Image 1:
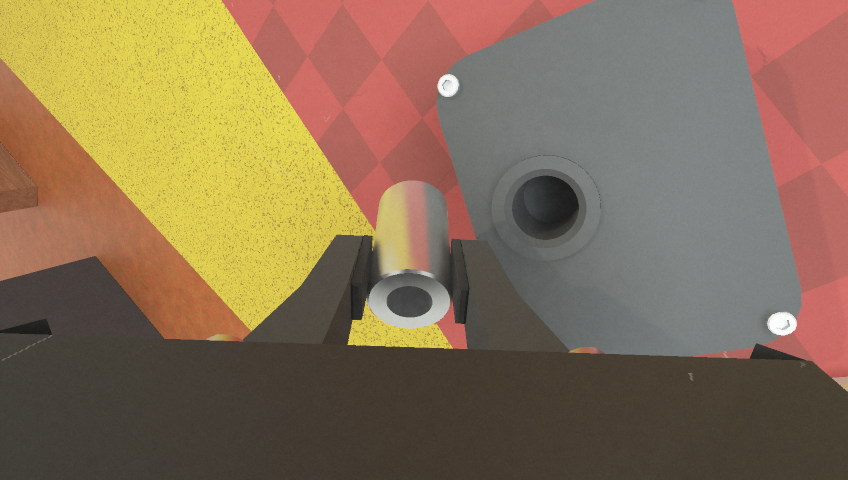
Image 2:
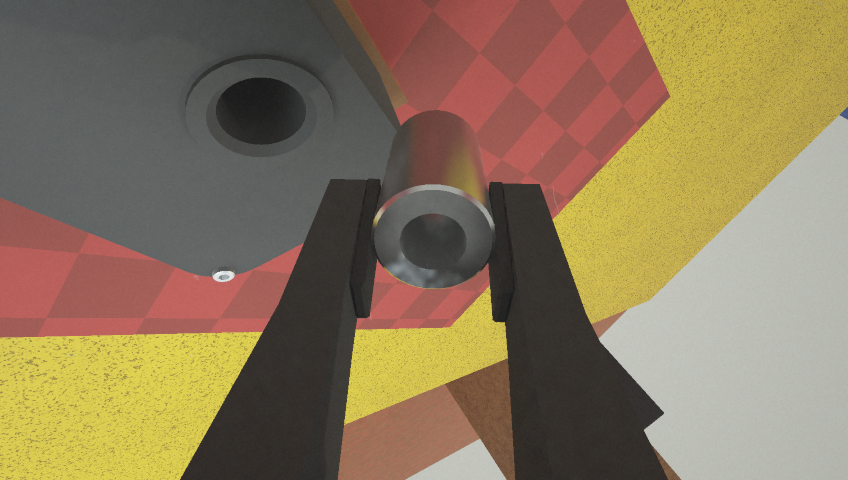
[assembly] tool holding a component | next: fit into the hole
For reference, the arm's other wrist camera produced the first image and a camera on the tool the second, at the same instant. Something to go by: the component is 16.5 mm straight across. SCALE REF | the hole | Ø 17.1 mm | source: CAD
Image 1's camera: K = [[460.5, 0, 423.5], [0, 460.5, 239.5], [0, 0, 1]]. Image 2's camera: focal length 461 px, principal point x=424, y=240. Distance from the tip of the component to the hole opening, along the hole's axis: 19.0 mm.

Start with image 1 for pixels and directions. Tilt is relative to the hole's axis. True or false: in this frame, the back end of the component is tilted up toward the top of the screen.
False

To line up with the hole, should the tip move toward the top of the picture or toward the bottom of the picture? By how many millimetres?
down, 1.3 mm

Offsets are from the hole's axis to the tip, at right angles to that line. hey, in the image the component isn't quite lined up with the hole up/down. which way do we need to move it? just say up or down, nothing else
down

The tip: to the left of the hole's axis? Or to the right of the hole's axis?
left

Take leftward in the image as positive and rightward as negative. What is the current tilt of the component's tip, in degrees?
17°
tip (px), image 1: x=413, y=209
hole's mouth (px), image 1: x=544, y=209
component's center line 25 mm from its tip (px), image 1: x=410, y=283
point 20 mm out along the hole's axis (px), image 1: x=536, y=222
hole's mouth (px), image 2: x=264, y=119
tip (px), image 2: x=435, y=154
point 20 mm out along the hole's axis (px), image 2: x=280, y=198
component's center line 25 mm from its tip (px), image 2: x=433, y=223
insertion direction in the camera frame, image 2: [-0.31, -0.82, 0.49]
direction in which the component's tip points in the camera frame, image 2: [0.03, -0.54, 0.84]
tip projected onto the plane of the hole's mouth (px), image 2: x=405, y=87
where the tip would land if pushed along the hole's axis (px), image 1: x=437, y=199
